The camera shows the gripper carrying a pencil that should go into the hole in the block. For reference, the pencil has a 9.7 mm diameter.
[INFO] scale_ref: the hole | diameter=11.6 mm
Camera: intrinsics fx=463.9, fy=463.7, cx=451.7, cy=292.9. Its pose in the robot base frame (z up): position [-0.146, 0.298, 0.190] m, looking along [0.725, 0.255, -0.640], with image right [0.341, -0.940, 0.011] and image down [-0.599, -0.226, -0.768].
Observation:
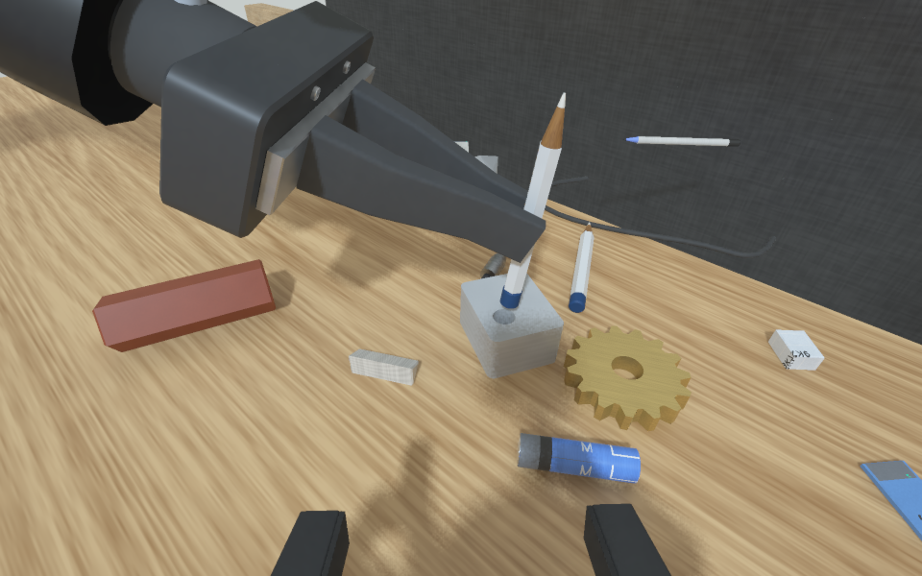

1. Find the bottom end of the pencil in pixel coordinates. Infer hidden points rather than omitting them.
(508, 303)

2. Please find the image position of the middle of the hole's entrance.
(504, 316)

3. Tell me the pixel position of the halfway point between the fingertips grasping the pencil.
(532, 231)

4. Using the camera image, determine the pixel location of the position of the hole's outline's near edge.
(503, 324)

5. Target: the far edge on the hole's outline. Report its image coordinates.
(504, 309)

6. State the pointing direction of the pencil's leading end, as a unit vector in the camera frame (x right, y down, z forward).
[-0.12, 0.77, 0.63]

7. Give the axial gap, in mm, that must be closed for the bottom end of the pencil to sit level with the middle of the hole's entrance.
7.9 mm

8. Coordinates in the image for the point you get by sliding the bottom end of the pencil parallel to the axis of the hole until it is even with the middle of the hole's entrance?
(507, 315)

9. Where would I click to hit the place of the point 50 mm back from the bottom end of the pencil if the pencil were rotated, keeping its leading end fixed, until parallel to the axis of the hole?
(519, 217)

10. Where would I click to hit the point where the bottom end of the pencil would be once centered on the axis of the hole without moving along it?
(505, 305)

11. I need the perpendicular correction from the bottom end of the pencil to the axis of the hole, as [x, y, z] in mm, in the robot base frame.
[-1.7, 1.4, 0.0]

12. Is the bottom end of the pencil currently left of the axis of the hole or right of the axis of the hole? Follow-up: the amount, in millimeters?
Right, 1.7 mm

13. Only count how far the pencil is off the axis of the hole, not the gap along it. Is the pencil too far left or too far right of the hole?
right

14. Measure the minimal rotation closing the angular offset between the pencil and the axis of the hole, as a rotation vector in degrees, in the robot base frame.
[-6, -3, 0]

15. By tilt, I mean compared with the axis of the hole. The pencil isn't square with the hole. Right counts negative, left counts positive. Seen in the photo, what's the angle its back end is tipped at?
-6°

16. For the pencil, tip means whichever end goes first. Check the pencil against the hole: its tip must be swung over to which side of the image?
Right

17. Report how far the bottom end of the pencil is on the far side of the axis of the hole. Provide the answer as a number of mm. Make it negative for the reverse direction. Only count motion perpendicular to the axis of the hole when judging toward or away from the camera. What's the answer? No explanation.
+1.4

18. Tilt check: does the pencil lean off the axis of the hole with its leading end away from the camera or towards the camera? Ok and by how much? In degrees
Towards, 1°

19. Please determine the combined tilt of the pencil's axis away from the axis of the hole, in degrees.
6°
